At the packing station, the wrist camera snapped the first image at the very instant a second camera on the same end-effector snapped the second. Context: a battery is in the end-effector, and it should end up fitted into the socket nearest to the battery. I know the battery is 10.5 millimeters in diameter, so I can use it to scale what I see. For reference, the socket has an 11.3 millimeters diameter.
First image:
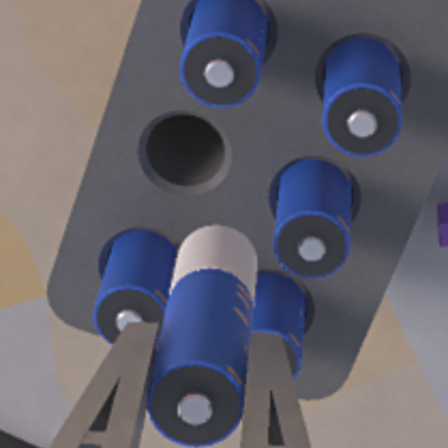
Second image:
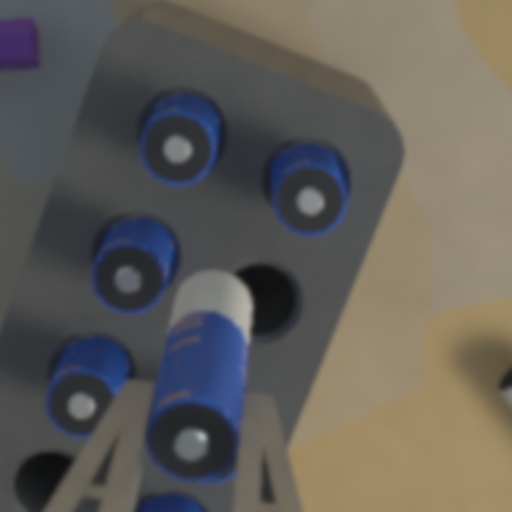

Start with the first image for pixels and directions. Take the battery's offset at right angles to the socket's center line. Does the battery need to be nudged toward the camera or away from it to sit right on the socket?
Toward it
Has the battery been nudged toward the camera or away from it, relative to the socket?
Away from it
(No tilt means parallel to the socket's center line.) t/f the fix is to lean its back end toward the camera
false
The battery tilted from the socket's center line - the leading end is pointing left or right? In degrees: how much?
0.2° left
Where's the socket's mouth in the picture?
[184, 153]
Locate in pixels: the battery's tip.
[217, 261]
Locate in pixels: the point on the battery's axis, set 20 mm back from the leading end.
[208, 320]
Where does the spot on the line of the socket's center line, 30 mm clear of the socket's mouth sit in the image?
[162, 247]
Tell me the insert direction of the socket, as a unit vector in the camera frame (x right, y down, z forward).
[-0.01, -0.46, 0.89]
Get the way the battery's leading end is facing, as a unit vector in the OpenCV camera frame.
[-0.04, -0.36, 0.93]
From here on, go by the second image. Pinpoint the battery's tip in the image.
[213, 305]
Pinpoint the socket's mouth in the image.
[259, 301]
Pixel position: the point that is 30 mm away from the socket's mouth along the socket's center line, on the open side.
[259, 354]
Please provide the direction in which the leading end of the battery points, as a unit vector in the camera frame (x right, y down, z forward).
[-0.04, -0.36, 0.93]
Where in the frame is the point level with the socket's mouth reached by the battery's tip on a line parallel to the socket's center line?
[217, 267]
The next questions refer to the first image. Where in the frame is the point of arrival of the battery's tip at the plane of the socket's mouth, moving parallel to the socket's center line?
[230, 186]
